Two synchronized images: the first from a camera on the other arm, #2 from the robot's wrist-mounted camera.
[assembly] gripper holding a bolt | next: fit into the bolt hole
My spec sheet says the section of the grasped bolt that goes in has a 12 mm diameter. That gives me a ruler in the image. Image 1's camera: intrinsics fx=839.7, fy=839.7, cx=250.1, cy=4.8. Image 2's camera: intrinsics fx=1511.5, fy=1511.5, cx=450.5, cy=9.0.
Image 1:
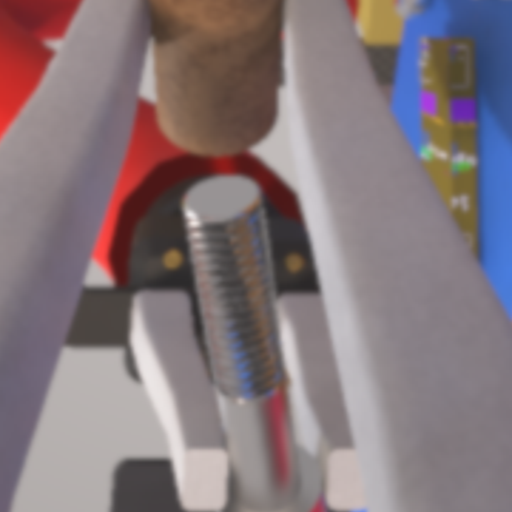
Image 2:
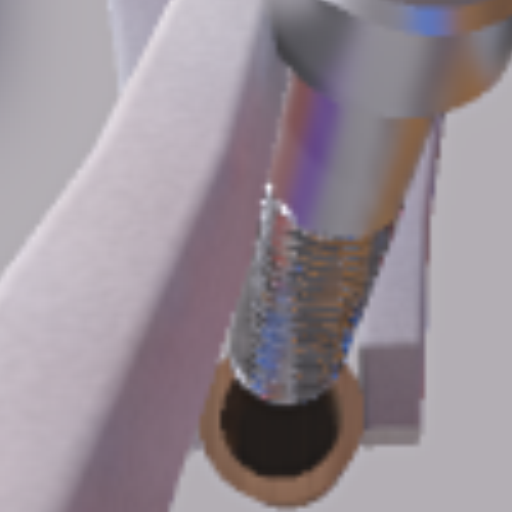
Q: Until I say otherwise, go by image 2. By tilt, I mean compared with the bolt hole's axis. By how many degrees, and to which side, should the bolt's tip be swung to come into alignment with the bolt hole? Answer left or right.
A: 7 degrees, right
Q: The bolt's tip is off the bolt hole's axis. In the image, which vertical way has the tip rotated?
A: Down
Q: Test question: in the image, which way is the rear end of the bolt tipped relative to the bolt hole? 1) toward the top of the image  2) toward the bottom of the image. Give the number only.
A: 1
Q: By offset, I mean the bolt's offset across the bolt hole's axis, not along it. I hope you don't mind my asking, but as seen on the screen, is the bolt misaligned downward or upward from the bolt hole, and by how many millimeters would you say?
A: Upward, 5.6 mm
